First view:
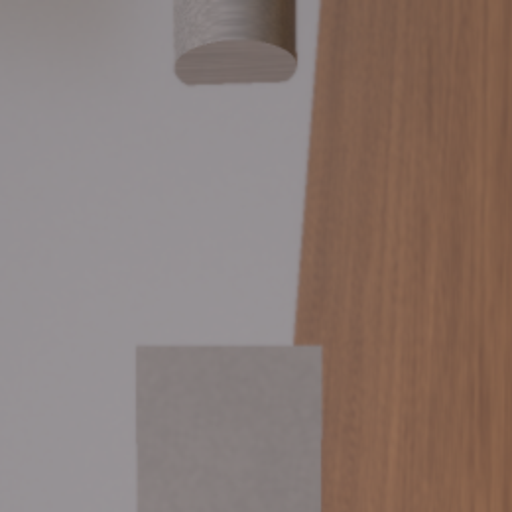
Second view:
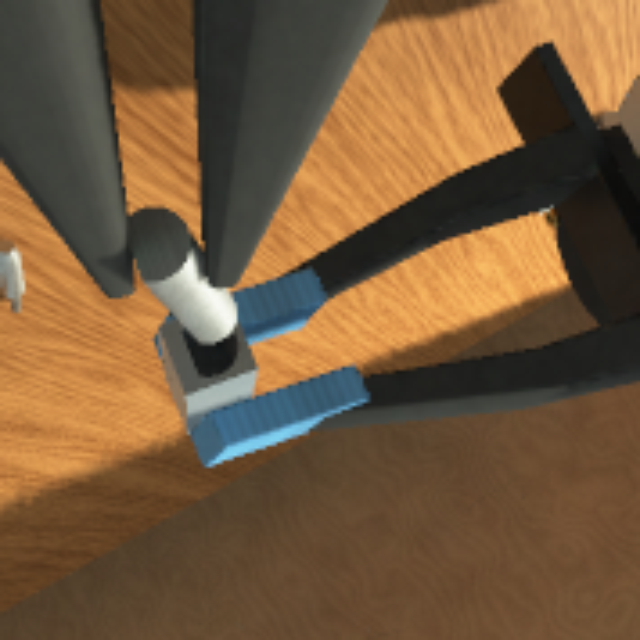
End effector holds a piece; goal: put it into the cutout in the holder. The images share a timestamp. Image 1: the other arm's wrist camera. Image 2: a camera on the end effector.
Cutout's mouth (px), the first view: (228,347)
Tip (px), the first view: (235,68)
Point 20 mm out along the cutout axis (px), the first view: (228,107)
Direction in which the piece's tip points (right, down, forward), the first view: [0.01, 1.00, -0.06]
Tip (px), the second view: (207,314)
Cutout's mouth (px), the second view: (207,346)
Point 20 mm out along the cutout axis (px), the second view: (208,321)
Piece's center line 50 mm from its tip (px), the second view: (156,249)
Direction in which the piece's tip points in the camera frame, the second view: [0.26, 0.16, 0.95]
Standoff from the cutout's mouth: 0.023 m
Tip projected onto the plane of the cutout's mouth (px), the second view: (206,344)
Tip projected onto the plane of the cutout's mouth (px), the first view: (235,347)
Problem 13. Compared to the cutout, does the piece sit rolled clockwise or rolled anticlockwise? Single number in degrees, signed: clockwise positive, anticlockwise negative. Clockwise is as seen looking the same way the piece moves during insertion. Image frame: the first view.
+2.1
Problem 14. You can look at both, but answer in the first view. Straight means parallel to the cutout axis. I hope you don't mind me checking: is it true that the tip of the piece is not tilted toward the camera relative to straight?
No
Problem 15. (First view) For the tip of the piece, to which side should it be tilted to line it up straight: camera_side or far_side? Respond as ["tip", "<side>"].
["tip", "far_side"]
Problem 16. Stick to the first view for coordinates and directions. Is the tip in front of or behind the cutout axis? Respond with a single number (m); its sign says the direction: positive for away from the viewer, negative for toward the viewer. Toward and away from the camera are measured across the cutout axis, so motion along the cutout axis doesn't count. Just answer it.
0.000
